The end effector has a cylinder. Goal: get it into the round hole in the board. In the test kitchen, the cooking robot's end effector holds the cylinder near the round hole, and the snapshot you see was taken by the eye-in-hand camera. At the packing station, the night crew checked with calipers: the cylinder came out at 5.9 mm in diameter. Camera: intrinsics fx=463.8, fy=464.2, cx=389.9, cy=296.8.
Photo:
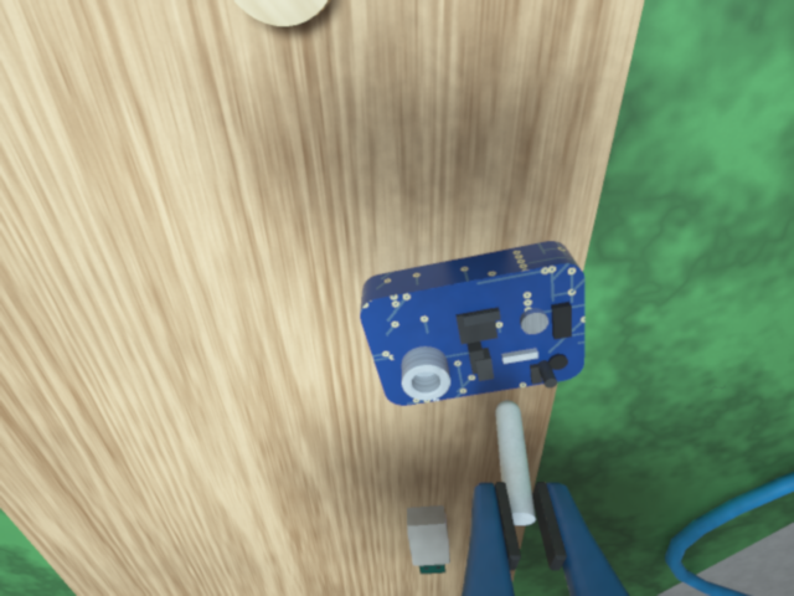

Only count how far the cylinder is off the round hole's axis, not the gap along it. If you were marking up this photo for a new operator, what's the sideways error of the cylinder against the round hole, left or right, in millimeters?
Right, 20 mm
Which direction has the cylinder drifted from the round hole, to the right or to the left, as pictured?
It has drifted to the right.
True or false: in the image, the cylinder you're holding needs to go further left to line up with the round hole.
True
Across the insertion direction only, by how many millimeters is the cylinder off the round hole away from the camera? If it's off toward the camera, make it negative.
-1 mm
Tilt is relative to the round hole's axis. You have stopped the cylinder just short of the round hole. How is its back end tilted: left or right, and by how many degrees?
Left, 7°
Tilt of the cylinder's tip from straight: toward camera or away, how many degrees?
Toward, 7°
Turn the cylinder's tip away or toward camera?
away
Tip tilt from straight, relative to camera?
7° toward the camera.
